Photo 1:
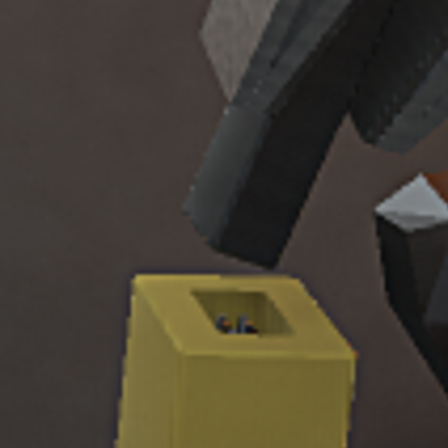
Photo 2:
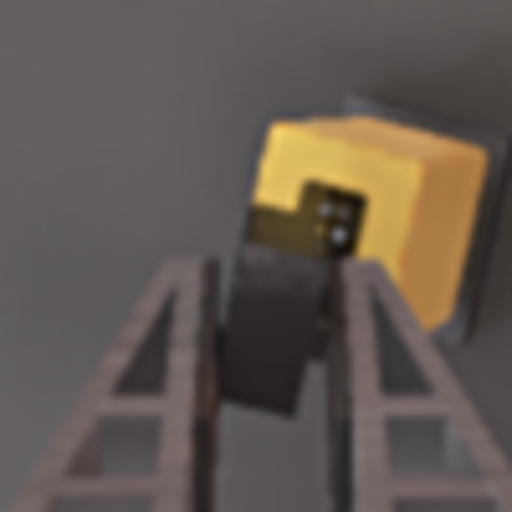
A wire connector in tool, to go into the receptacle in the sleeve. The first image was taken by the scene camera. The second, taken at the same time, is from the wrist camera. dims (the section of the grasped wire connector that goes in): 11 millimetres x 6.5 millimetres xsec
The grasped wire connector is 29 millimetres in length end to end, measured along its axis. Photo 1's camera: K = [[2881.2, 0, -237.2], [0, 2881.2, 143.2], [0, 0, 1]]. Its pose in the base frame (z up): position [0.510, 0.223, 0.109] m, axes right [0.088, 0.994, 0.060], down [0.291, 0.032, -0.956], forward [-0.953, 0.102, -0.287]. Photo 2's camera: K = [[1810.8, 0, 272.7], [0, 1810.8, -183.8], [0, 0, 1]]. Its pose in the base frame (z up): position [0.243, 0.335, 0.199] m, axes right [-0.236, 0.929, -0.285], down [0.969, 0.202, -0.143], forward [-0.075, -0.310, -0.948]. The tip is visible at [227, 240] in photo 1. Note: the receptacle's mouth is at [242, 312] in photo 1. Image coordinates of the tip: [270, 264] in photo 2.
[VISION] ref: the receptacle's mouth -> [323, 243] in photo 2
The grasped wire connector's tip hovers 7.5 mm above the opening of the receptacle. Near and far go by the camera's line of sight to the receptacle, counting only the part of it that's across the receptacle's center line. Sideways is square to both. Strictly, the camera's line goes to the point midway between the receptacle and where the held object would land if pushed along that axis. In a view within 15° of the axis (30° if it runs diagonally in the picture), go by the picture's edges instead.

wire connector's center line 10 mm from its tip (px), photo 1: [272, 139]
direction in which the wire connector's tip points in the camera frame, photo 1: [-0.35, 0.90, 0.25]
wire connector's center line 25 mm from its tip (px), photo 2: [269, 319]
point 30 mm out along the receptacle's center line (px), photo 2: [229, 272]
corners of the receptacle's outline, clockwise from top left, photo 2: [303, 175], [371, 195], [343, 312], [275, 291]
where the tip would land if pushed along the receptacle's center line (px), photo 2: [292, 257]
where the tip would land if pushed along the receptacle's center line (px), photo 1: [218, 319]
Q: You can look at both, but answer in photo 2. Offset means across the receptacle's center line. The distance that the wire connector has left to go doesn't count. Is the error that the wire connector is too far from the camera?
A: Yes
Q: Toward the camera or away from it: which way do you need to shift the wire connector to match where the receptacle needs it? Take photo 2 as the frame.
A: Toward
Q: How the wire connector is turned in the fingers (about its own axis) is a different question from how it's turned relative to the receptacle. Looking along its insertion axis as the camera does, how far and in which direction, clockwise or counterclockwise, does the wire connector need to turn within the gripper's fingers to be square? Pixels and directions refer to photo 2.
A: It needs to turn 13° counterclockwise in the fingers.
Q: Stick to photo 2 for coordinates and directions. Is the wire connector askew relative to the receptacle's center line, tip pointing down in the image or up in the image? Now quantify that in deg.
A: up, 10°
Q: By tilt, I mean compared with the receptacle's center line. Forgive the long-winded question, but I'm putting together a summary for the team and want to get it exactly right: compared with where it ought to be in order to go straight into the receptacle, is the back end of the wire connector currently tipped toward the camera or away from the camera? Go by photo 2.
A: Toward
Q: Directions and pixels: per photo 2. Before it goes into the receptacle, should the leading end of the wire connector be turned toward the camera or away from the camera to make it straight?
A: toward
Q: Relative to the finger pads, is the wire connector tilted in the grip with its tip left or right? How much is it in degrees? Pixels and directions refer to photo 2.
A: 0°
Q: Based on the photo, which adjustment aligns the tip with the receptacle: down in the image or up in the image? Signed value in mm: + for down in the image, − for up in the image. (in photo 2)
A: 0
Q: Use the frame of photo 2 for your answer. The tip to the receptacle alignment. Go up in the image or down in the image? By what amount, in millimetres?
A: 0 mm
